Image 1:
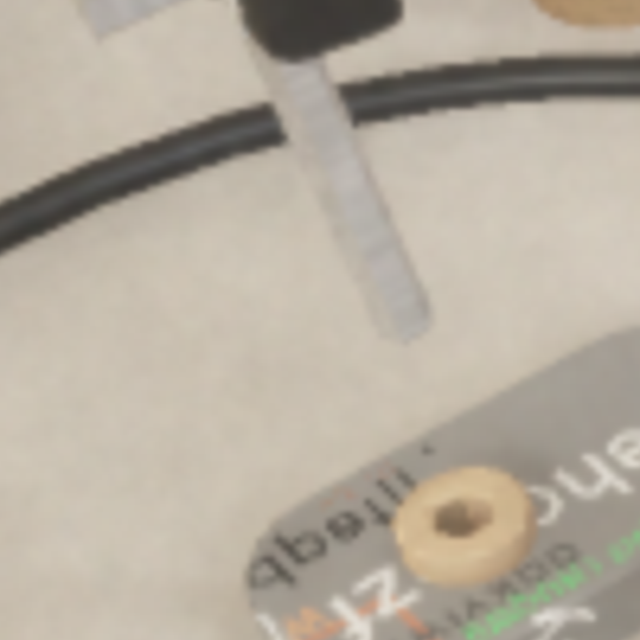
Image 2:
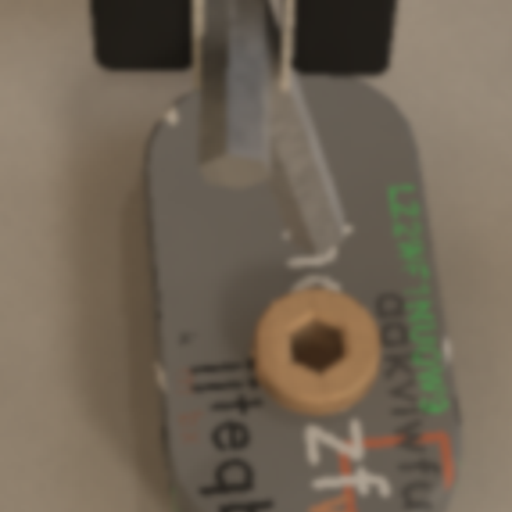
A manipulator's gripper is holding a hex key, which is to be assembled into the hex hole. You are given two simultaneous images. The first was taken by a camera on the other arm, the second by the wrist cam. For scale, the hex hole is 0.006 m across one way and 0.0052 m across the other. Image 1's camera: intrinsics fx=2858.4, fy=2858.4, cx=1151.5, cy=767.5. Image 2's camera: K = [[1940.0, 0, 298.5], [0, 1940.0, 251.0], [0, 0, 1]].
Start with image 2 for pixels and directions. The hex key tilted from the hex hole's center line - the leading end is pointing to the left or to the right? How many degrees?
Right, 9.5 degrees
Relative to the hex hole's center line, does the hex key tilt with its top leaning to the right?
No
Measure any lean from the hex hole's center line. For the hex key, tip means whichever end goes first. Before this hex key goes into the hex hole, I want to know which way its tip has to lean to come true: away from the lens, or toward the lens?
Toward the lens
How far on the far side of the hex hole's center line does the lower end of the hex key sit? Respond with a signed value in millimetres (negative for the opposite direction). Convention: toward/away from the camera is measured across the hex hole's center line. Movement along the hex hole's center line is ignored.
0
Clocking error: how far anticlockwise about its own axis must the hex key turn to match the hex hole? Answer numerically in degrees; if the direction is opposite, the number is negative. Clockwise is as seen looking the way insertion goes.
6.0
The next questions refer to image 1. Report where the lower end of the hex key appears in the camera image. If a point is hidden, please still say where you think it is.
(408, 328)
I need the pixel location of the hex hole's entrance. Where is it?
(462, 511)
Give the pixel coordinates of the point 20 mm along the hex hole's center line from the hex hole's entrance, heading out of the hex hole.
(412, 343)
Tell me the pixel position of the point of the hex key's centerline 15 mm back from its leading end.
(341, 178)
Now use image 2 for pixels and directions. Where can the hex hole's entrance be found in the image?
(316, 342)
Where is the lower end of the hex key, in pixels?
(318, 231)
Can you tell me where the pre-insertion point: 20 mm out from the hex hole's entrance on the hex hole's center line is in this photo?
(318, 240)
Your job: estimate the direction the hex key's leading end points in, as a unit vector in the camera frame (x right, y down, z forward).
[0.17, 0.42, 0.89]
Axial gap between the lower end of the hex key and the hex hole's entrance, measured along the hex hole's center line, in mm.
22 mm
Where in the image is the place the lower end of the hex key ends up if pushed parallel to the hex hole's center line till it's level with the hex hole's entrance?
(317, 342)
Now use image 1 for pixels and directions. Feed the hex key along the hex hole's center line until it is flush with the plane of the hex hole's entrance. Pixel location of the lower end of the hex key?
(462, 512)
